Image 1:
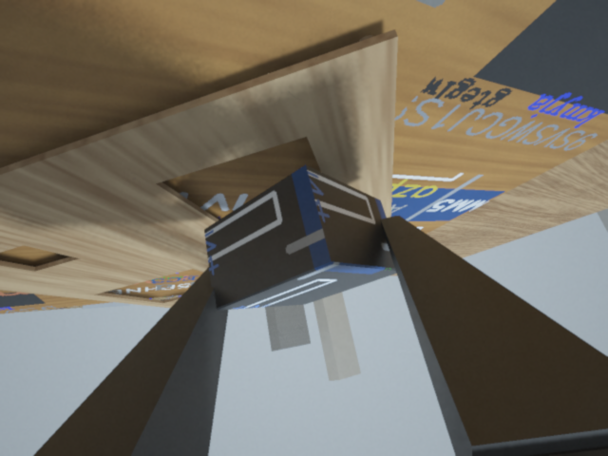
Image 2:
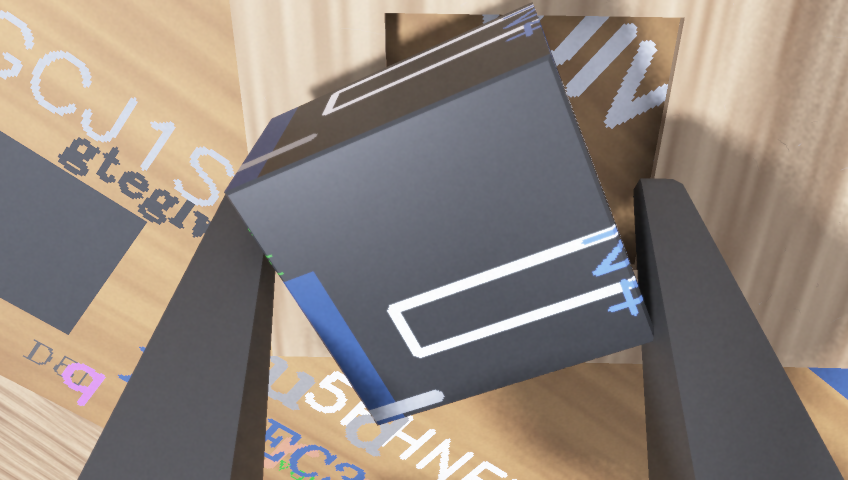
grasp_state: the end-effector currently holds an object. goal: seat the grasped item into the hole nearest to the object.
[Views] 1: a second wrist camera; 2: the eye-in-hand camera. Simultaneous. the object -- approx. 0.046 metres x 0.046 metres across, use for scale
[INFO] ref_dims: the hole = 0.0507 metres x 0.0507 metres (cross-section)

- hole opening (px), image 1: (257, 193)
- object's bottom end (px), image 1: (296, 213)
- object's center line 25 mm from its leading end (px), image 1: (312, 280)
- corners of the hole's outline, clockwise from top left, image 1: (155, 183), (306, 136), (332, 199), (226, 229)
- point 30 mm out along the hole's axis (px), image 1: (270, 269)
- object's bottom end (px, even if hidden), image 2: (453, 182)
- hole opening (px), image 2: (522, 153)
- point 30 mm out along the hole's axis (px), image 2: (541, 233)
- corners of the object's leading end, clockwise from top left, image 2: (276, 118), (530, 5), (619, 241), (394, 319)
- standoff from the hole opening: 12.2 mm
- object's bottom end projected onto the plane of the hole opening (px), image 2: (452, 153)
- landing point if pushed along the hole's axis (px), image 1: (290, 183)

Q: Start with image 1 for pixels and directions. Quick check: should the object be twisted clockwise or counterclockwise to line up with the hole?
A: clockwise

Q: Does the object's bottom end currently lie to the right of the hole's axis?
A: yes

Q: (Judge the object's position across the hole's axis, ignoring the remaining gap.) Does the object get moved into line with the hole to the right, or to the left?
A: left

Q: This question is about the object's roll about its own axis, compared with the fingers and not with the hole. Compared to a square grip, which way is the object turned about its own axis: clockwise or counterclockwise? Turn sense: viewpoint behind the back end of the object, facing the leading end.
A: counterclockwise

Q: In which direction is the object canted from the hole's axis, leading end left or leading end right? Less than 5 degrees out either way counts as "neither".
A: neither

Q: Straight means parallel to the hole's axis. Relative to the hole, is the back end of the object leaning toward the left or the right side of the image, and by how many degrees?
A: Toward the right side, 2 degrees

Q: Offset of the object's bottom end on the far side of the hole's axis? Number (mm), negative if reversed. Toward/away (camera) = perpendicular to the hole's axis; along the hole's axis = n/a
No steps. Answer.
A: -3.4

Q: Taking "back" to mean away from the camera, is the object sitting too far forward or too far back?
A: too far forward

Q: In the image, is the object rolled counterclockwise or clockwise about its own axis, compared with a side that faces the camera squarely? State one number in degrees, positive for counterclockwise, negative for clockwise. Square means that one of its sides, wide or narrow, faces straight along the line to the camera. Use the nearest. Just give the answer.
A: +35
